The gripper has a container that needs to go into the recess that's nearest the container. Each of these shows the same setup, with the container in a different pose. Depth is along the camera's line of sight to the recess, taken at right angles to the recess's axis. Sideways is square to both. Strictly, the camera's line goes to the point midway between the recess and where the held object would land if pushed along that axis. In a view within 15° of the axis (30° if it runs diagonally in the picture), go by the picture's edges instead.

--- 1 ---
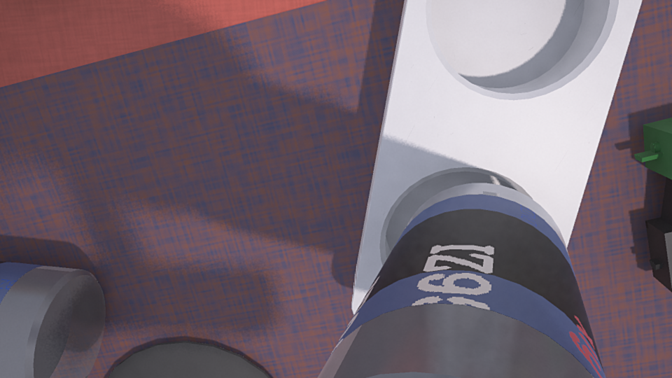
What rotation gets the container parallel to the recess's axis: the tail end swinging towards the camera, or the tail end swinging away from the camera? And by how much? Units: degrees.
Away, 6 degrees

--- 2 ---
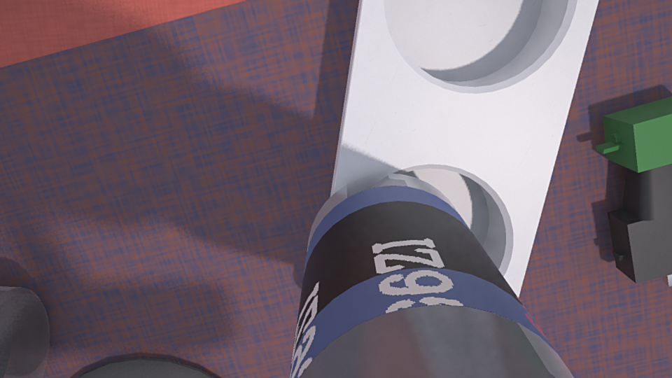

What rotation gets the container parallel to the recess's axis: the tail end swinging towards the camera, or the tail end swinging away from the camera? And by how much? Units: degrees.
0 degrees

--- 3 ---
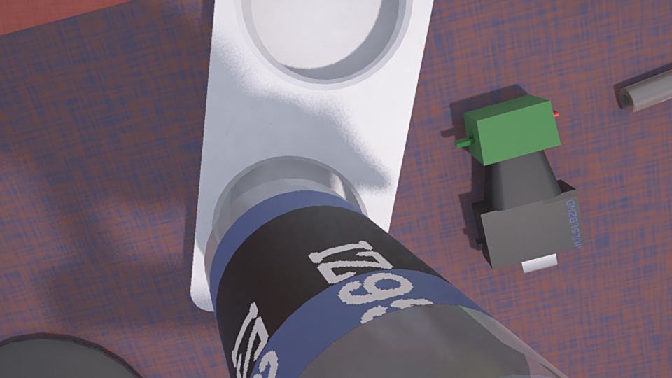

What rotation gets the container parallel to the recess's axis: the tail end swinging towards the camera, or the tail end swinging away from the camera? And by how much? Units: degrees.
Away, 5 degrees

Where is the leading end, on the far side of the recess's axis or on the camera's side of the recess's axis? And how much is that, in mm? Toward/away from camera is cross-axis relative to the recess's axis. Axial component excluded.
0 mm

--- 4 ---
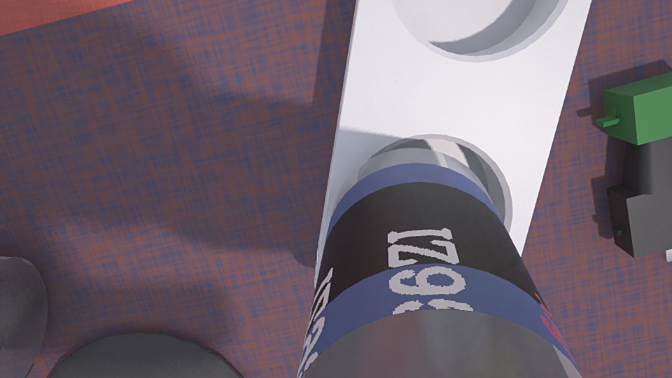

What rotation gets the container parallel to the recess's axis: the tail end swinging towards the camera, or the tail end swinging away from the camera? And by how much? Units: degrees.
Towards, 3 degrees

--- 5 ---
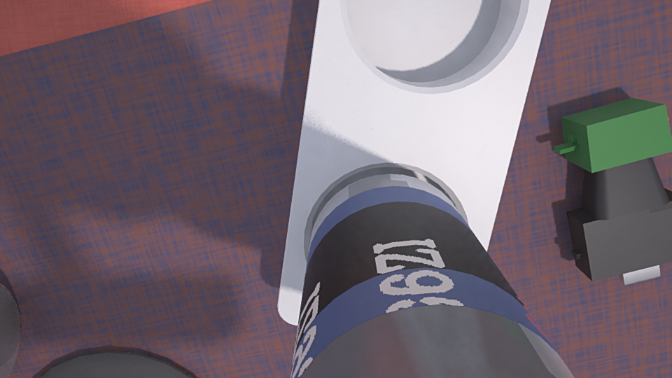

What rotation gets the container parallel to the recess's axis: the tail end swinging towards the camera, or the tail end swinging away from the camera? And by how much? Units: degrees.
0 degrees

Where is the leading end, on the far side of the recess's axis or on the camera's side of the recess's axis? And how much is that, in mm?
0 mm

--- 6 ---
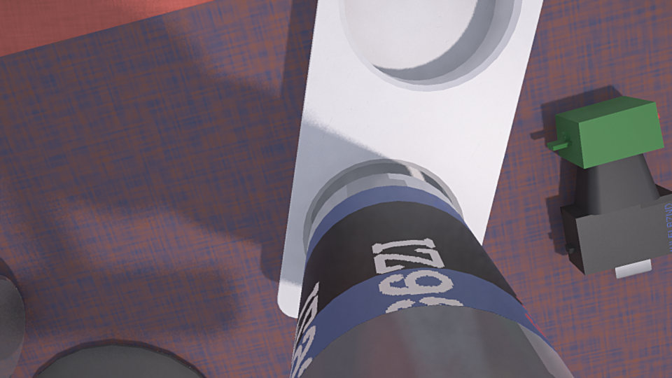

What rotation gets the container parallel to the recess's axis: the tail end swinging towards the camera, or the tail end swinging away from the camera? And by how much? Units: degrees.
0 degrees

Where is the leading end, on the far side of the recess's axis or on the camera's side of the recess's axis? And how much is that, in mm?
0 mm

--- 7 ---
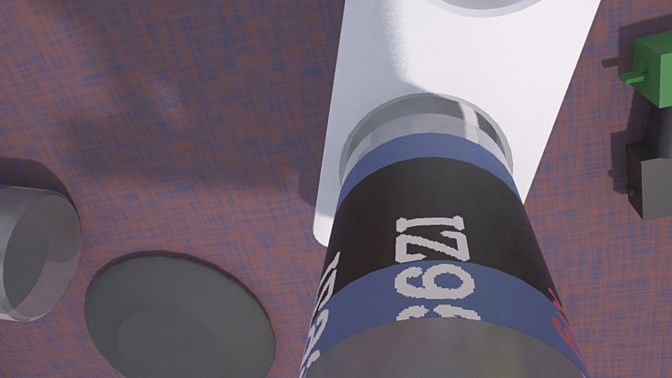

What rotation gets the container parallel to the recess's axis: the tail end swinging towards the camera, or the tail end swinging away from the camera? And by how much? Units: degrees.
0 degrees

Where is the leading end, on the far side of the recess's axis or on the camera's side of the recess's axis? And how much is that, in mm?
0 mm

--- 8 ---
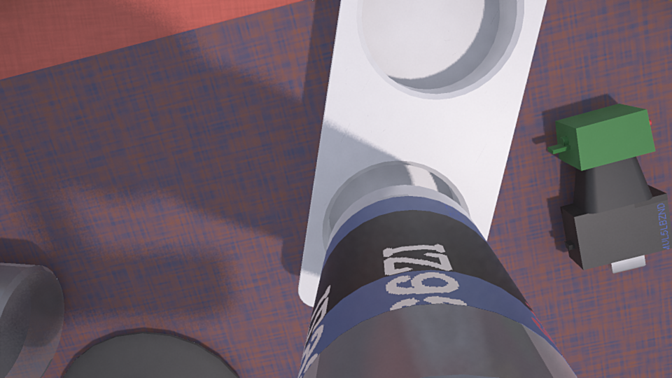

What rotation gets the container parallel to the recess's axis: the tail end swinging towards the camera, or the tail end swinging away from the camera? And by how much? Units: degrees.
Away, 2 degrees

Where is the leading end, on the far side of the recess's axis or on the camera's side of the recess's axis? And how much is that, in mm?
0 mm
